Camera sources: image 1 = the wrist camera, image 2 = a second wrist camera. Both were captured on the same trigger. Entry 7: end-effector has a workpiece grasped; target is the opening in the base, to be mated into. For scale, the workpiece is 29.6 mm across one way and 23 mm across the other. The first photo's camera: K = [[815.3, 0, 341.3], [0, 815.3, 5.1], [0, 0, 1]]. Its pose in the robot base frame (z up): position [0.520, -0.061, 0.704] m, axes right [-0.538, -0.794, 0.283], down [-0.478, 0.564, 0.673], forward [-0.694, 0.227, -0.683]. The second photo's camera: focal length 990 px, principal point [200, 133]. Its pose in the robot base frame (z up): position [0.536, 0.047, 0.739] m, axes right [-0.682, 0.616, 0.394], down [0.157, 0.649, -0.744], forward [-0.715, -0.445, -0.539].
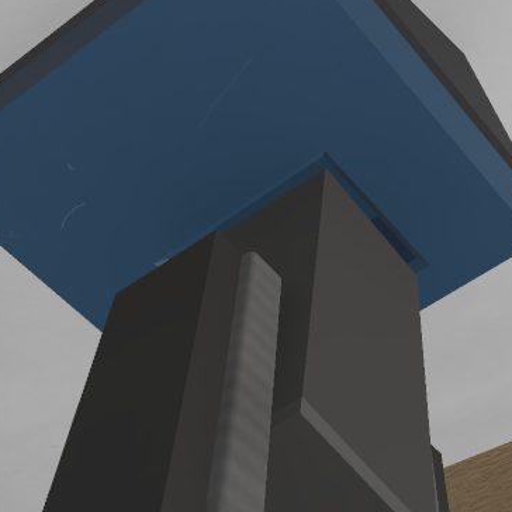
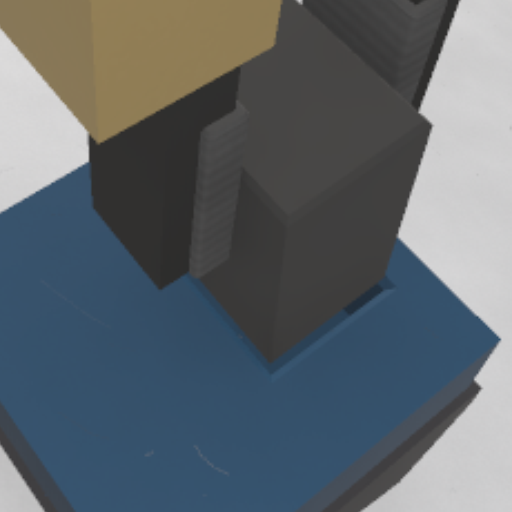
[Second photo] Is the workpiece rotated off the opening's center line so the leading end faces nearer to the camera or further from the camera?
further
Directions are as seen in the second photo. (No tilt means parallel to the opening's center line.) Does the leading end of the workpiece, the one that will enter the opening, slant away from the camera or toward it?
away
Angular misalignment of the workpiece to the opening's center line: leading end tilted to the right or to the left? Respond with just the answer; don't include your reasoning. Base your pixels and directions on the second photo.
right
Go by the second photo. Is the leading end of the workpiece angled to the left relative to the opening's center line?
no
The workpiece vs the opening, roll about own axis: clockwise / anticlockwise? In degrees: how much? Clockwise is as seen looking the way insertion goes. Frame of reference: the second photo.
clockwise, 1°
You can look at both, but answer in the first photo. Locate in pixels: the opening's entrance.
[292, 264]
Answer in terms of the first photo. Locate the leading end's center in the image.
[293, 268]
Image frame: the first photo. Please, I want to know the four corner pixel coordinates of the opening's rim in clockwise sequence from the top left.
[166, 264], [322, 161], [417, 263], [265, 355]
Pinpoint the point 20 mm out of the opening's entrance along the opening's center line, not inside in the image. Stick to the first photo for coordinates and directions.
[286, 368]
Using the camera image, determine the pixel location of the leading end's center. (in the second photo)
[266, 253]
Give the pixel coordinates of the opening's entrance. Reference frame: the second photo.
[266, 257]
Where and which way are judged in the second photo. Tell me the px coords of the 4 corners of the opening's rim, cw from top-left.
[150, 229], [261, 159], [385, 286], [272, 371]
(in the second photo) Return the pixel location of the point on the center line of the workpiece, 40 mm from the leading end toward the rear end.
[279, 107]
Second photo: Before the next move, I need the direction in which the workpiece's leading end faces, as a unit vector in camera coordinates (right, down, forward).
[0.01, 0.56, 0.83]
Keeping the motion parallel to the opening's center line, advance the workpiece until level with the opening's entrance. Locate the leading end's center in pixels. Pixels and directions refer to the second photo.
[265, 256]
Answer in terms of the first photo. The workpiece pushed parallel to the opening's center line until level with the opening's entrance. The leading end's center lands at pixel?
[293, 263]
